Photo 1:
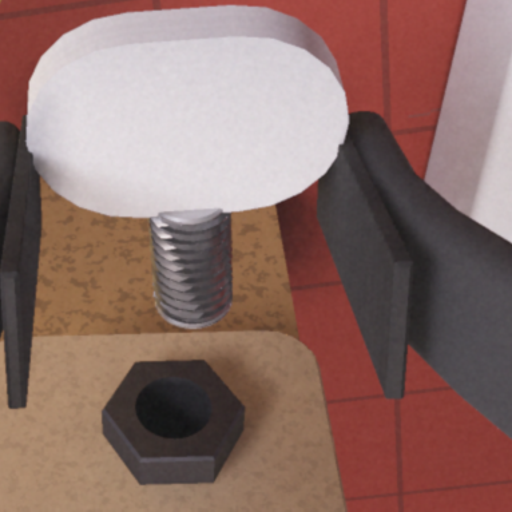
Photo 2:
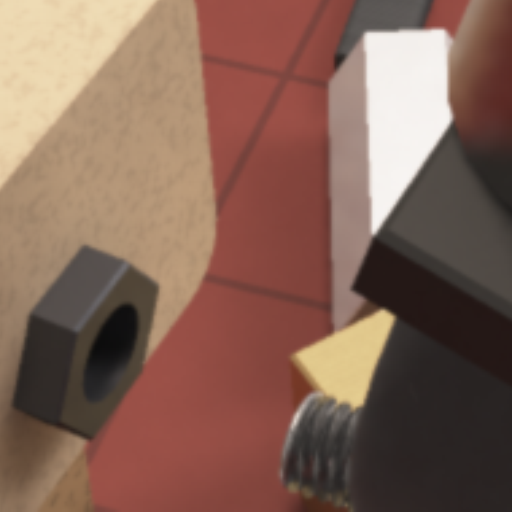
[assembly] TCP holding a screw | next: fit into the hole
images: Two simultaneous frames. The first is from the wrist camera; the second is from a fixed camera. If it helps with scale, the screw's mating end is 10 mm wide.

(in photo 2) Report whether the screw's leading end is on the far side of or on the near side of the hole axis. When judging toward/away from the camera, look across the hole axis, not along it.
near side
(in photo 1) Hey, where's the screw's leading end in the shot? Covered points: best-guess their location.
[193, 300]
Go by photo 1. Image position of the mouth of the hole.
[173, 407]
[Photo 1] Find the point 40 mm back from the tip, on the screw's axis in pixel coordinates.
[181, 39]
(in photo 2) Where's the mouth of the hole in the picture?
[111, 353]
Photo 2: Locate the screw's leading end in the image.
[300, 439]
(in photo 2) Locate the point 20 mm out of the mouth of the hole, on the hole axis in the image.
[286, 423]
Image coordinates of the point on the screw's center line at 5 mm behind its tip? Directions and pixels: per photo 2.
[347, 455]
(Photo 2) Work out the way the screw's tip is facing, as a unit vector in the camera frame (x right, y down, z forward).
[-0.92, -0.24, 0.31]
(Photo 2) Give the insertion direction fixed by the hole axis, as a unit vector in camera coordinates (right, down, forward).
[-0.90, -0.28, 0.35]
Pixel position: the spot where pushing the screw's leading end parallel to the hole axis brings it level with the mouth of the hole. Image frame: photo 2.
[98, 358]
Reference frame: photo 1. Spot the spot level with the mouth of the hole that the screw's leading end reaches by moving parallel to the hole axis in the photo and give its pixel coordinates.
[189, 415]
